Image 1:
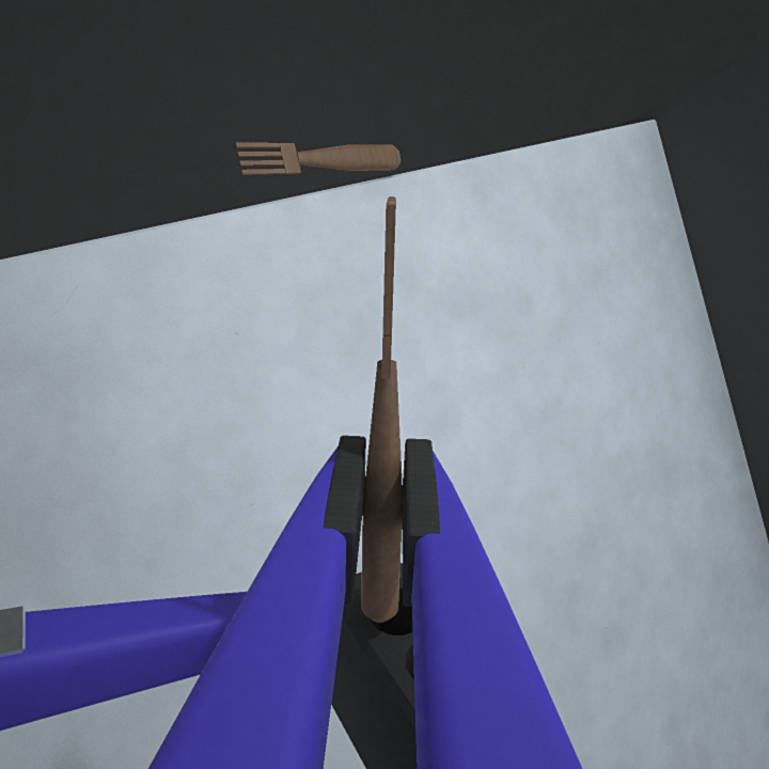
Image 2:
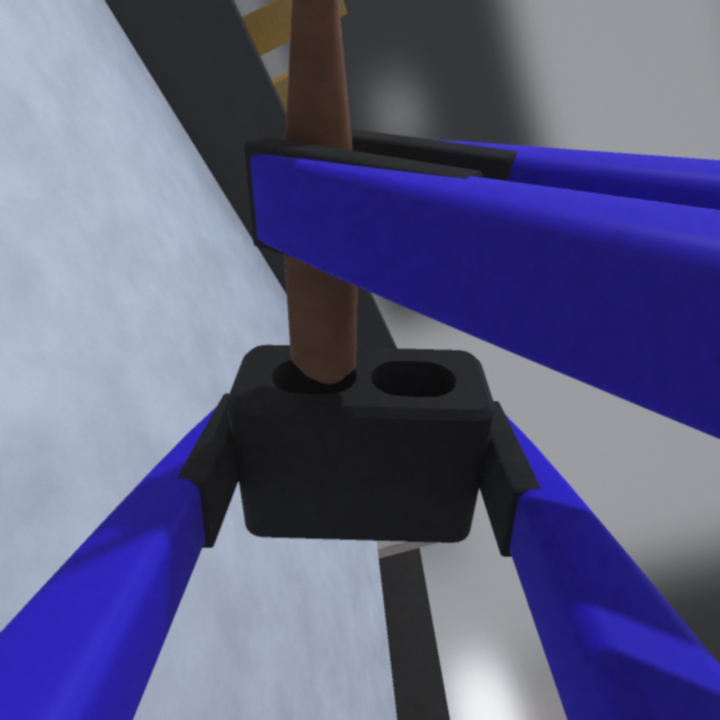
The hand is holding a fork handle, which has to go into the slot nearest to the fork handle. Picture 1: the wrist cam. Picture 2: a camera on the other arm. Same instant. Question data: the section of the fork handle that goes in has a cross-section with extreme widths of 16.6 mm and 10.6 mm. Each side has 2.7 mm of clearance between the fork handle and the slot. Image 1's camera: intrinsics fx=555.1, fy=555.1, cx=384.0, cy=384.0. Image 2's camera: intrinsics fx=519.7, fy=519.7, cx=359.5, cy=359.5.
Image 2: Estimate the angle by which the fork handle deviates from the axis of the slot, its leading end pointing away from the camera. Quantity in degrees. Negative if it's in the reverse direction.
1

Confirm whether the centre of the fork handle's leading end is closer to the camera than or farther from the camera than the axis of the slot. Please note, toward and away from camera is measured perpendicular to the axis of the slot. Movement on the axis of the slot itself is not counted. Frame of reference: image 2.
closer

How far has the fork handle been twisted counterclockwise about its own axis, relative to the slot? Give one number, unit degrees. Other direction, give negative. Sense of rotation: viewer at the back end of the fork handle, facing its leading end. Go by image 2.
-32

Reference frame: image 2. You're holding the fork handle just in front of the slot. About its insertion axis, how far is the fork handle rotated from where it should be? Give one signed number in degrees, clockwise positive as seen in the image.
+32°

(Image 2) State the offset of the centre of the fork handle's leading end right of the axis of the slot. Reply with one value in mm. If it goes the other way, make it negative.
2.2

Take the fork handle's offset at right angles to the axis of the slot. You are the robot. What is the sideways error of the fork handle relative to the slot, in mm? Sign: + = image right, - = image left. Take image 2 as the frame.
+2.2 mm

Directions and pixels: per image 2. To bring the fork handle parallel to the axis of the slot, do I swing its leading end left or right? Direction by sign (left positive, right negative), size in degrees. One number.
0
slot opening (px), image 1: [391, 608]
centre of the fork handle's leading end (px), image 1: [379, 609]
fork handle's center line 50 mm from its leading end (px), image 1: [384, 461]
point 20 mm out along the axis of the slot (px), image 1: [394, 555]
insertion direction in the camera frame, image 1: [-0.04, 0.93, 0.37]
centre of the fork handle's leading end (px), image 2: [323, 373]
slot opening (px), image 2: [314, 375]
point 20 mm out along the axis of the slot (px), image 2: [312, 305]
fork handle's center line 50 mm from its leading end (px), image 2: [318, 157]
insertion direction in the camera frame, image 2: [-0.02, 0.84, 0.54]
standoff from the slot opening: 4.8 mm
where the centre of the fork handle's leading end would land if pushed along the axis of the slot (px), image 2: [323, 389]
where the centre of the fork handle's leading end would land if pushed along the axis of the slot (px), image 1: [379, 621]

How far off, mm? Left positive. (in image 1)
3.4 mm
